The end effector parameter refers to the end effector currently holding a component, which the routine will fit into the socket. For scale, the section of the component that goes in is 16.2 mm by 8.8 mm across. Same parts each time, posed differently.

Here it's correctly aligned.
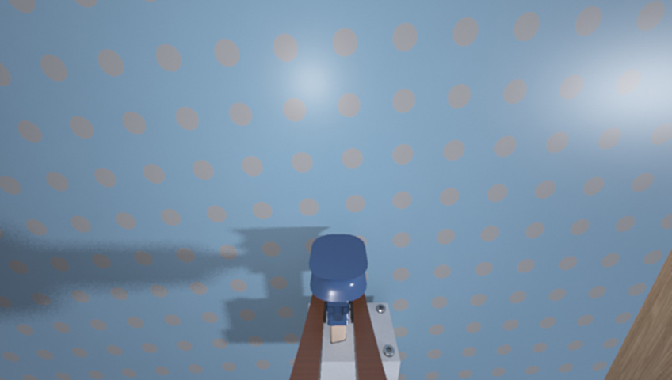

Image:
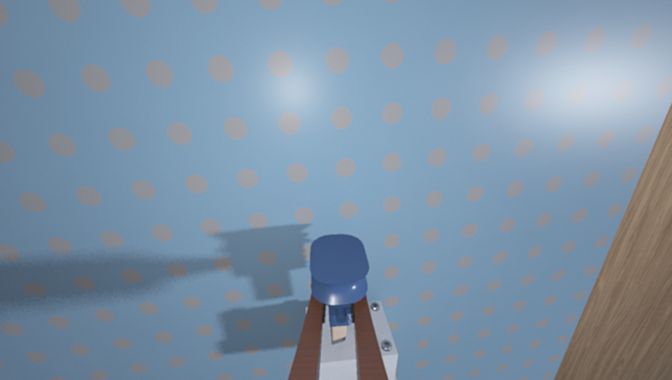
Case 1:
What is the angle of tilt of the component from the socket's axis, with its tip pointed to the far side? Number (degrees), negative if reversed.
3
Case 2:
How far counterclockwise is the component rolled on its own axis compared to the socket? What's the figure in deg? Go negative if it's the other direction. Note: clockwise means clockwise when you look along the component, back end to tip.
-2
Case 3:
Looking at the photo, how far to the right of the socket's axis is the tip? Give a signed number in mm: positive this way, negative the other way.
0.4
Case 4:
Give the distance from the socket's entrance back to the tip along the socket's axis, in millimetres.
7.0 mm

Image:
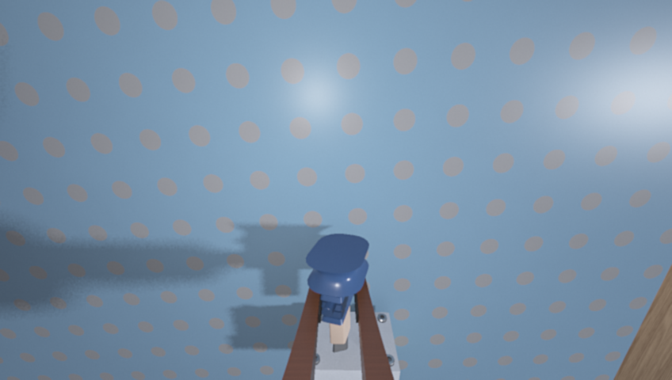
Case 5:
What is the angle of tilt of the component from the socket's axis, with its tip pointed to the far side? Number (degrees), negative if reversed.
-4
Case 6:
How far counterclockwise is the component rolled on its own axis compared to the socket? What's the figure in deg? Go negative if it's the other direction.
-16
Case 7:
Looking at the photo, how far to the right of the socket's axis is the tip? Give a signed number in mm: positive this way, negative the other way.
0.4
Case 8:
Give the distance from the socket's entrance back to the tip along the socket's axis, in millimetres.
10.4 mm

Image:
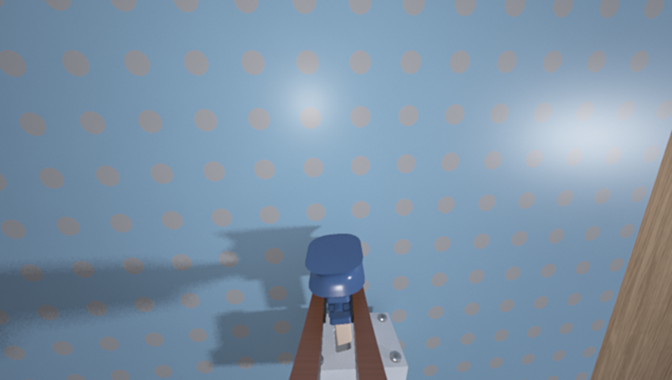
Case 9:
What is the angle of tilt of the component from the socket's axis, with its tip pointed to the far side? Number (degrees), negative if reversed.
4
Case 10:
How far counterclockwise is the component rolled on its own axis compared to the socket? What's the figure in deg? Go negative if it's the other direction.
-5
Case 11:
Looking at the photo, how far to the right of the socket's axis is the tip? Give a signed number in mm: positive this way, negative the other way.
0.9
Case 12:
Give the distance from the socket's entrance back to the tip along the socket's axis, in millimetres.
3.2 mm

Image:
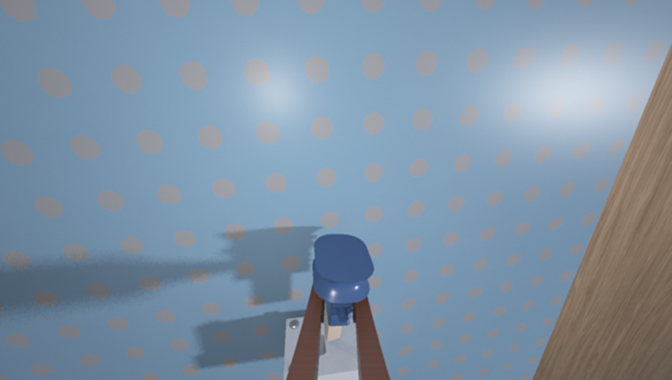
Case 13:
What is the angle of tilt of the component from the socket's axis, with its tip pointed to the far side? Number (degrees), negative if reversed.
1
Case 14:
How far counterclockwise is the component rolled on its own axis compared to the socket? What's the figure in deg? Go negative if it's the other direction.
-1
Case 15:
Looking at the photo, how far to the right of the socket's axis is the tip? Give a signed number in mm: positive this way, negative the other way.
8.4
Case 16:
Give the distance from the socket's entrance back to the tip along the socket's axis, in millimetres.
12.2 mm

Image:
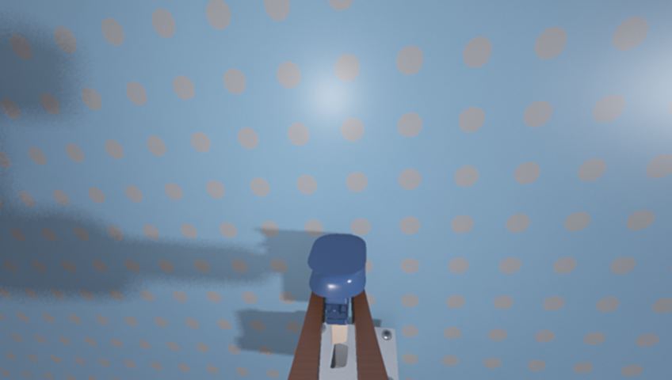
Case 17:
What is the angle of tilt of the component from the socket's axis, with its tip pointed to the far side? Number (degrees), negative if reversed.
-3
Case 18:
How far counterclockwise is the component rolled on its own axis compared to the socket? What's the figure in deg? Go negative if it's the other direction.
2
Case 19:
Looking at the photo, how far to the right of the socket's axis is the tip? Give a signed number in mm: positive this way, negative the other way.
0.5
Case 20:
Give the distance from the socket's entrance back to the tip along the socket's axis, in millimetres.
11.9 mm

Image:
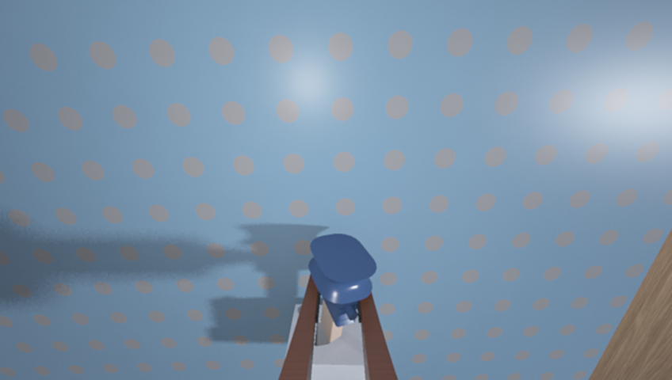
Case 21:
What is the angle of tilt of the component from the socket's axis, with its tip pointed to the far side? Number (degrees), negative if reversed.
1
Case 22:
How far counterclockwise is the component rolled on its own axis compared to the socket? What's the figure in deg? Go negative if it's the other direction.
24
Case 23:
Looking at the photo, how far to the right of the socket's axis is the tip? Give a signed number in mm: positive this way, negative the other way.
4.8
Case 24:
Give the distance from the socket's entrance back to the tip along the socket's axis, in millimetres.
2.0 mm

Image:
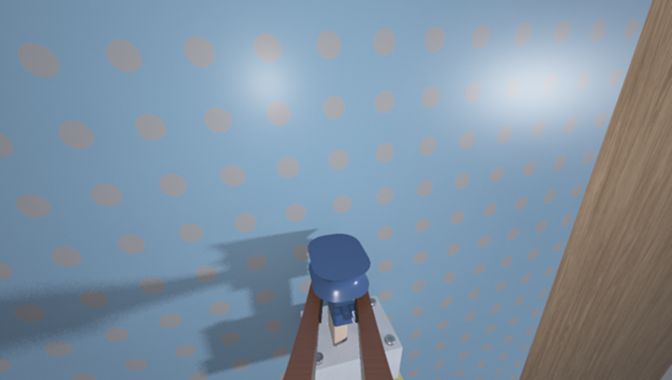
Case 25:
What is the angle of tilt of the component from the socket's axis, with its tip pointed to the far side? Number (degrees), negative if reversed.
0
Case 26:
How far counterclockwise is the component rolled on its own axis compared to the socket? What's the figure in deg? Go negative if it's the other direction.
0
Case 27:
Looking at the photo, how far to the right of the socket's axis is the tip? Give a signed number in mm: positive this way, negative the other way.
-0.1
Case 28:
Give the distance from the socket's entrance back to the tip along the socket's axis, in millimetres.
1.3 mm
